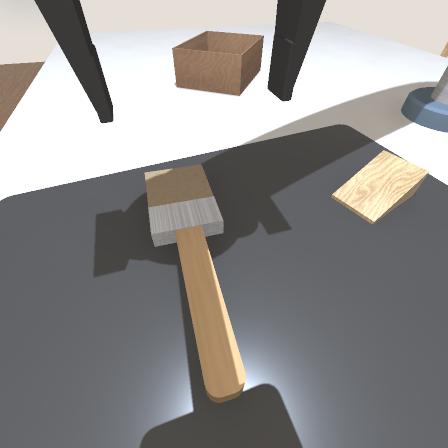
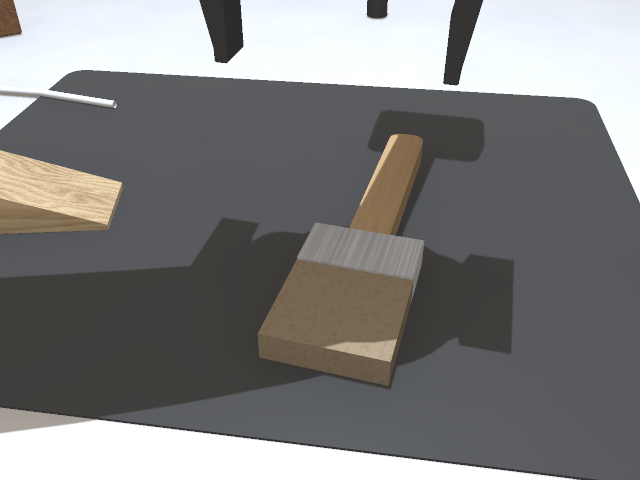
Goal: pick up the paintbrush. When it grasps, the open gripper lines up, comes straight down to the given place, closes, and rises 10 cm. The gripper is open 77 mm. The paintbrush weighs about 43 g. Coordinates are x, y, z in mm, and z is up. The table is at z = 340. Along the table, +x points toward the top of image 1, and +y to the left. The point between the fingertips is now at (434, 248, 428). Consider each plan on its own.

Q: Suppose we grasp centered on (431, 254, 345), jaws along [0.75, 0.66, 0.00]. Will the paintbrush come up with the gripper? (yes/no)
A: no

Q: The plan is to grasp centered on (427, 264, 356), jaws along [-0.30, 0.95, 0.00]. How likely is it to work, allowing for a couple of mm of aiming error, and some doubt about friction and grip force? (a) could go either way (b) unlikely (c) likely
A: b

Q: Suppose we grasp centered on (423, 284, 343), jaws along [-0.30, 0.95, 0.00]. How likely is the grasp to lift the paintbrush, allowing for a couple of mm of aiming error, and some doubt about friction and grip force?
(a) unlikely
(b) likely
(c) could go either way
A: a

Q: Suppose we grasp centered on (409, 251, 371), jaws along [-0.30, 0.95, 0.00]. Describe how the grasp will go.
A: The fingers miss it, and close on air.
